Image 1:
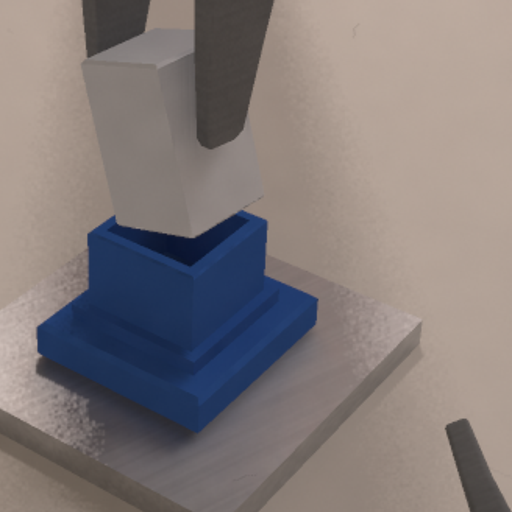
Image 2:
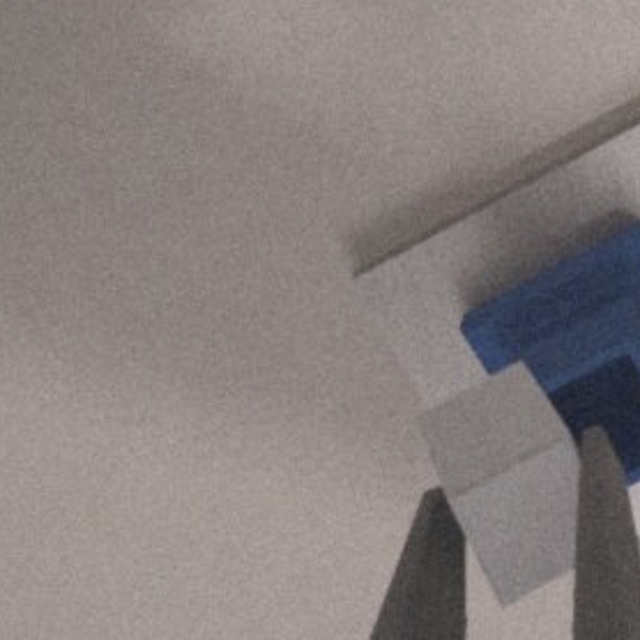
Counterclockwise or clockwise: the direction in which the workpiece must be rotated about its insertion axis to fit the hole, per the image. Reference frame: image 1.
counterclockwise

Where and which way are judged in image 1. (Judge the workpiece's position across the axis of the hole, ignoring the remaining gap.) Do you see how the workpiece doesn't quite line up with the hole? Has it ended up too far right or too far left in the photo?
It's ended up too far right.

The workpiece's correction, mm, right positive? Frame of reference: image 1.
-2.0 mm

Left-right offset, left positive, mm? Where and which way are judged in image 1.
-2.0 mm

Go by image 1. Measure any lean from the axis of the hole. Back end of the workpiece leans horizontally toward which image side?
Left

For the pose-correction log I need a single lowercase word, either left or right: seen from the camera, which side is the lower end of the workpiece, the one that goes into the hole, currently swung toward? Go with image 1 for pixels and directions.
right

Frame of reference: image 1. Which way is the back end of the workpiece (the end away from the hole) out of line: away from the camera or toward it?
Away from the camera

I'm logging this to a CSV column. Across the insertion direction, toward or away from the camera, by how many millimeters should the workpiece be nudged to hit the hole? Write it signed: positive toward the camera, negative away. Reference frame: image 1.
-16.7

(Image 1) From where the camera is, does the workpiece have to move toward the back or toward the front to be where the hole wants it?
back

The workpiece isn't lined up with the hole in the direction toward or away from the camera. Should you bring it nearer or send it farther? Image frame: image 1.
Farther
